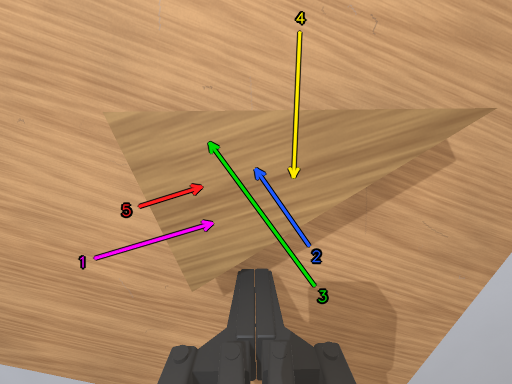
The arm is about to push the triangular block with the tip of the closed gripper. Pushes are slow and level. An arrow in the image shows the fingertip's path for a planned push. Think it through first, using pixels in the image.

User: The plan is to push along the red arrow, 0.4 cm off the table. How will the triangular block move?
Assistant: Center of mass: [257, 173]
Path: [139, 206] to [200, 187]
The line of the push goes through the center of mass.
That leaves almost no lever to turn it.
Answer: It slides along with almost no turn.
